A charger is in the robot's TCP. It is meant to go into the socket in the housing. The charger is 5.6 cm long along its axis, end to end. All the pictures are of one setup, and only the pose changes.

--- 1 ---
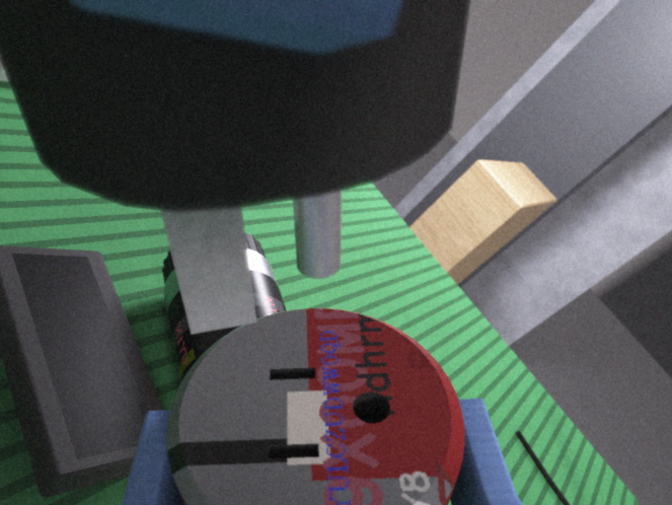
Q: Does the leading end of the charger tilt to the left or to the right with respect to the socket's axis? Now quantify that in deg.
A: 0.0°
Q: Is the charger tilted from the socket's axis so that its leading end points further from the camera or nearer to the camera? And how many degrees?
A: Nearer, 3.8°
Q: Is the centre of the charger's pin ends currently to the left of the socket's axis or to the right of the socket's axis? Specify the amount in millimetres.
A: Left, 6.8 mm
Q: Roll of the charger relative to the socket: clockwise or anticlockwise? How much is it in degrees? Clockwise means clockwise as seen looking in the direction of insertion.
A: Anticlockwise, 11.3°
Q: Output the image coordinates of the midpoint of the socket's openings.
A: (329, 408)
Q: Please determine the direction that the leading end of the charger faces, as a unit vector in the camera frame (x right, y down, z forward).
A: [0.04, 0.74, 0.67]

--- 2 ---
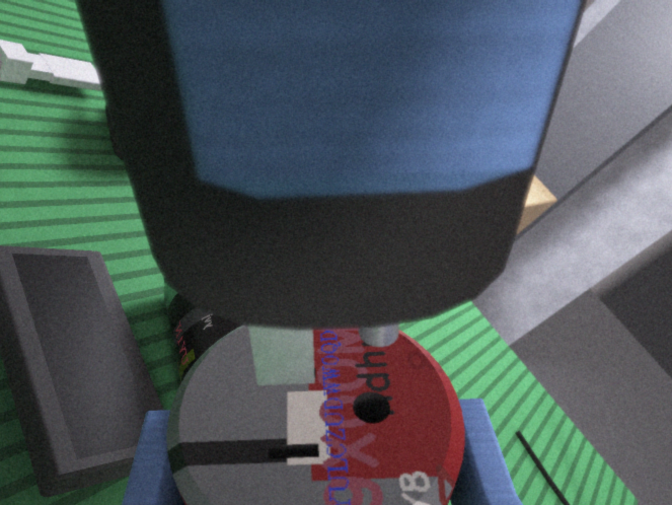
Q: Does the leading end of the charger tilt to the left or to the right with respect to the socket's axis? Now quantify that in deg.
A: 0.0°
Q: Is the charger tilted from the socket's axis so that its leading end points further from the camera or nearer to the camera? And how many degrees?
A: 0.0°
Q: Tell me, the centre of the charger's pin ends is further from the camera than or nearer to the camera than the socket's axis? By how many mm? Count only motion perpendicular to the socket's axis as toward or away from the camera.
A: 0.0 mm
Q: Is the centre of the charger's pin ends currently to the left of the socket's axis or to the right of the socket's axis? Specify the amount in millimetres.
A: 0.0 mm
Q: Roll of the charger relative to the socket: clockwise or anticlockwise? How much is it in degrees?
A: 0.0°
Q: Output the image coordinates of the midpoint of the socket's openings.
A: (329, 408)
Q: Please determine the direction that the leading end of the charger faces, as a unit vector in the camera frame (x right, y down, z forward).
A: [0.03, 0.70, 0.72]

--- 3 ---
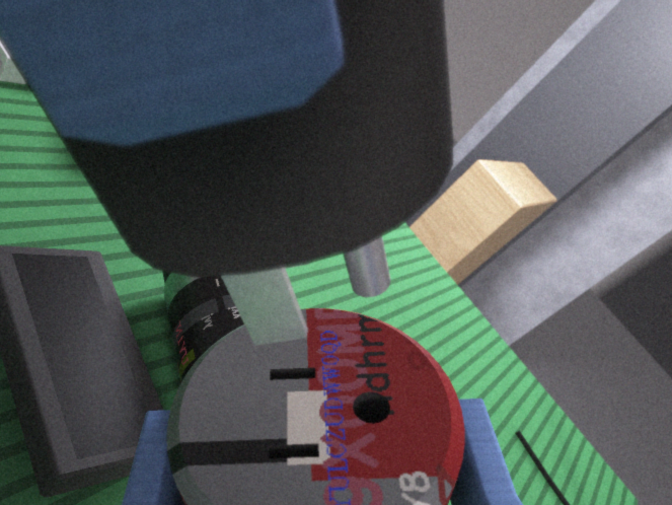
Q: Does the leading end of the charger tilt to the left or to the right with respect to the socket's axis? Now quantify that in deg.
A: Right, 12.2°
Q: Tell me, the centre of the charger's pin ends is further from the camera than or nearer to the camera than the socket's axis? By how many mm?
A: Further, 5.1 mm
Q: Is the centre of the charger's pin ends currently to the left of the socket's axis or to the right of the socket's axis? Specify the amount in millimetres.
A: Left, 0.5 mm
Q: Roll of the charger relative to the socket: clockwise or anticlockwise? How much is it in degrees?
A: Clockwise, 2.5°
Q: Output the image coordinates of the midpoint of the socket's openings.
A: (329, 408)
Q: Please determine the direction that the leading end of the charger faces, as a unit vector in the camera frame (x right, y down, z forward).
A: [0.24, 0.68, 0.69]
